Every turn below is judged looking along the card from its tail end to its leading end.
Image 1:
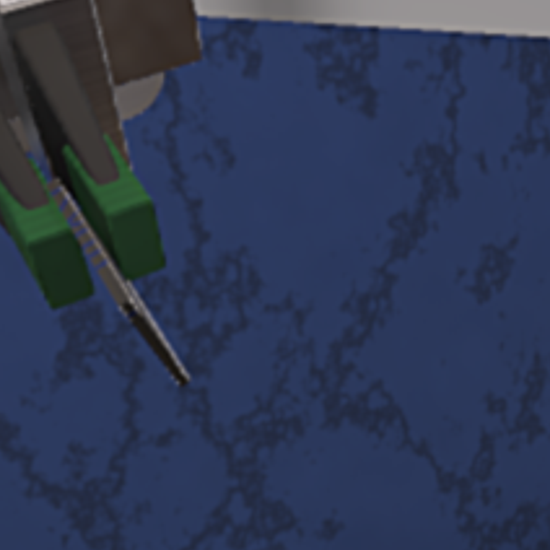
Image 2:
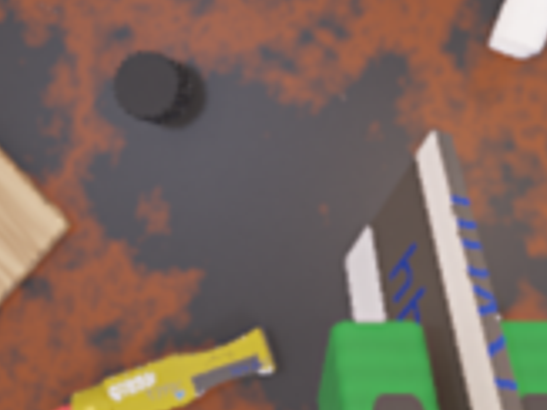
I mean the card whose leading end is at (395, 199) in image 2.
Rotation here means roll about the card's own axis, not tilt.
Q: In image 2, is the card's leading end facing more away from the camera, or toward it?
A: Away
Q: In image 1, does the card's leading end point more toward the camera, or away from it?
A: Toward
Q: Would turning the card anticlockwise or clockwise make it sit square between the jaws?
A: Anticlockwise
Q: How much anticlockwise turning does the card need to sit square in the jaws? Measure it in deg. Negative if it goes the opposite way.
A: 16
